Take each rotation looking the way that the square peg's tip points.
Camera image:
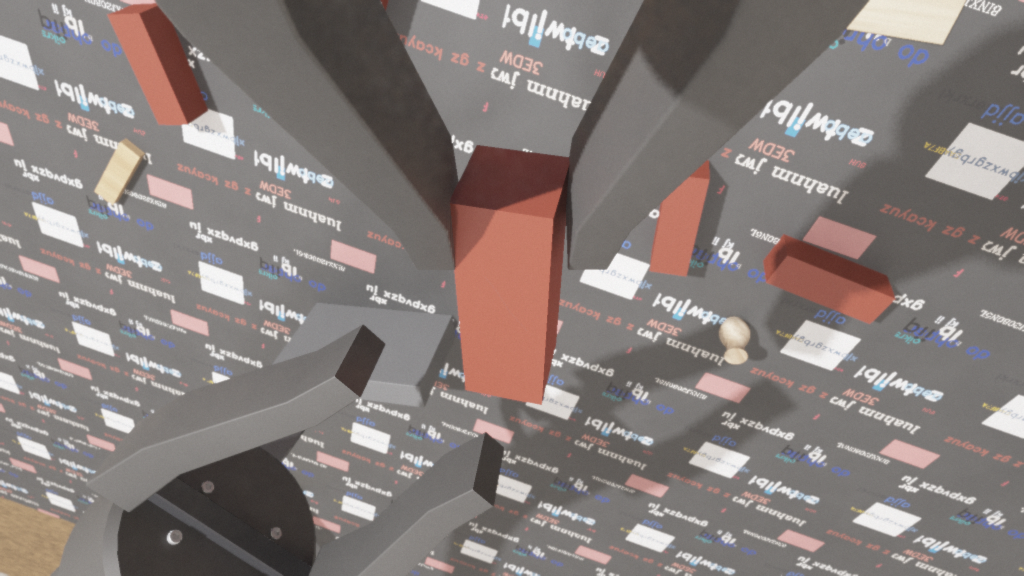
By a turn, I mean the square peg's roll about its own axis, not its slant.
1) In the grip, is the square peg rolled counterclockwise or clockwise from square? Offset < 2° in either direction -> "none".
Clockwise

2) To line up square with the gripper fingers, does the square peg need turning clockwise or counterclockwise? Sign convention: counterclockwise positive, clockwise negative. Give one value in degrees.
13
